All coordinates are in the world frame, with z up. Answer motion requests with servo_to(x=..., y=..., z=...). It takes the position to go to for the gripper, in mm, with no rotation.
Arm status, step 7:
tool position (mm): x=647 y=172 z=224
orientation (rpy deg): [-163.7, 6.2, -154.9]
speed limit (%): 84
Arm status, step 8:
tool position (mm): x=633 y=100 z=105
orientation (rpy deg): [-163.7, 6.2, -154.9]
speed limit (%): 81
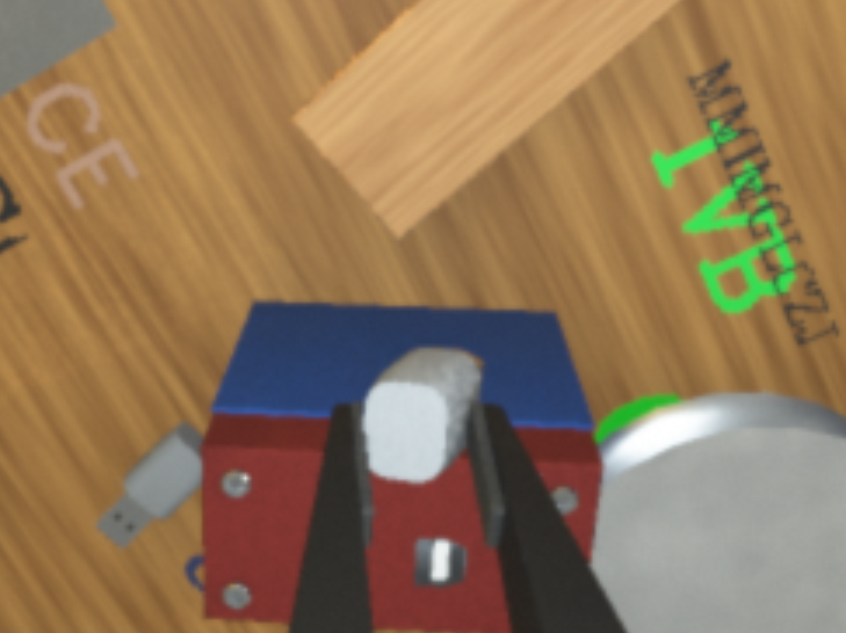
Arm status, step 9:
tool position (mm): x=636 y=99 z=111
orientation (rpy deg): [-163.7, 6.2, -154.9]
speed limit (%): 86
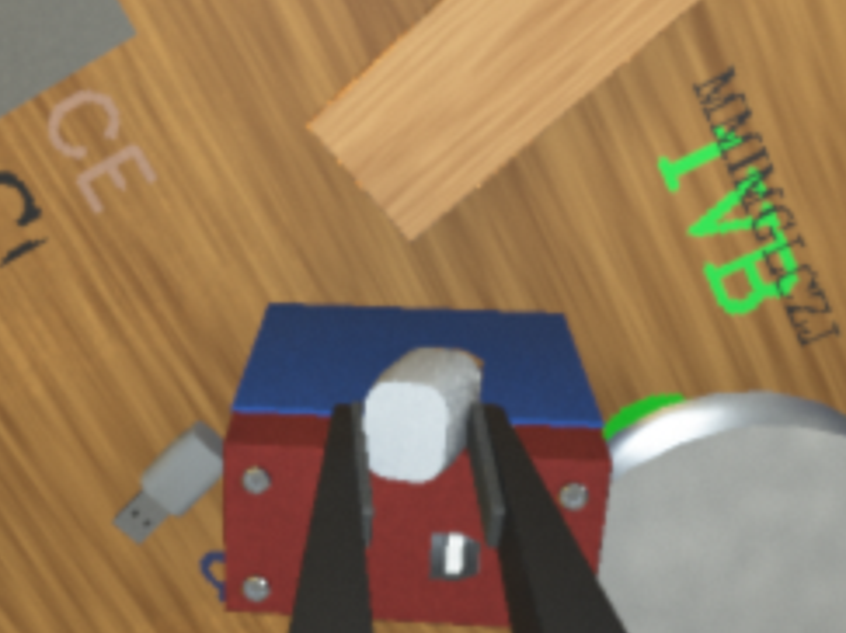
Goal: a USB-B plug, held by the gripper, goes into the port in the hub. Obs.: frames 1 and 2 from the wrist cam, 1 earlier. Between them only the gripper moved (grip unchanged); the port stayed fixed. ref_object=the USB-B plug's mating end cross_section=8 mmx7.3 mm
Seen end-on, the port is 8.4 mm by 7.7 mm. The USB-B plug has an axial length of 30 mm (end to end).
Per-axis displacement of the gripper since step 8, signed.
x=3 y=-1 z=6

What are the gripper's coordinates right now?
x=636 y=99 z=111
